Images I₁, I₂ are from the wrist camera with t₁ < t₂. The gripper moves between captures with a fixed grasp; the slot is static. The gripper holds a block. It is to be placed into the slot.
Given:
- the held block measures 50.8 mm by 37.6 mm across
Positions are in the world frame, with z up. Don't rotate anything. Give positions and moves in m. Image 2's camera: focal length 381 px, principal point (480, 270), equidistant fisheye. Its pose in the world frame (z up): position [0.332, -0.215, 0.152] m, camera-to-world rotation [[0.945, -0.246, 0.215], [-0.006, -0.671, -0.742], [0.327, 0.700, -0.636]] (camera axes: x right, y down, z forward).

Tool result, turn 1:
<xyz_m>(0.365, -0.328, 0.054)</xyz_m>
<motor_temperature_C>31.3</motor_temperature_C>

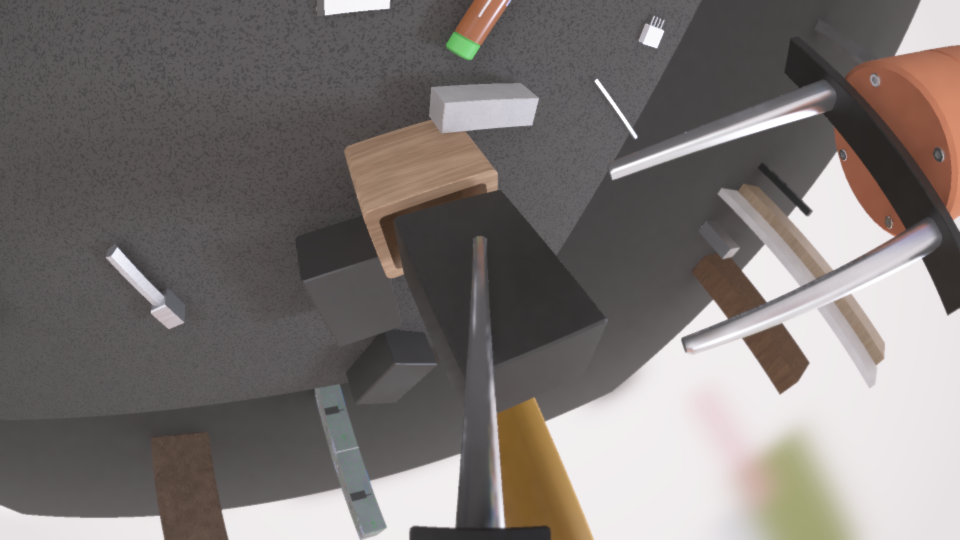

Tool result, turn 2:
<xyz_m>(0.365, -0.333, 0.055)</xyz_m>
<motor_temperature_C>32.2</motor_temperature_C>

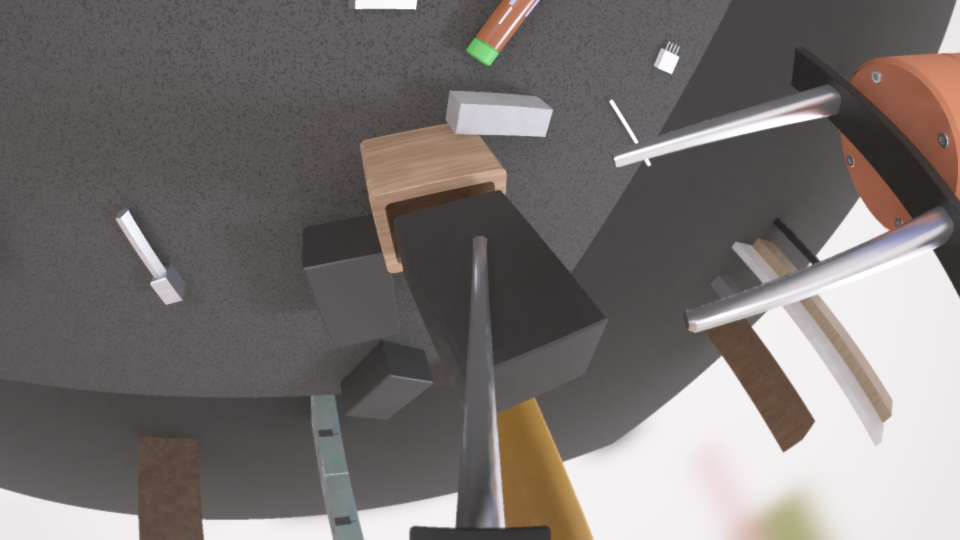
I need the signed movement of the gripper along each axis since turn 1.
(0.000, -0.005, 0.001)
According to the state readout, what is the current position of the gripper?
(0.365, -0.333, 0.055)
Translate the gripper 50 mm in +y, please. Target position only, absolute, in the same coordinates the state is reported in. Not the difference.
(0.365, -0.283, 0.055)
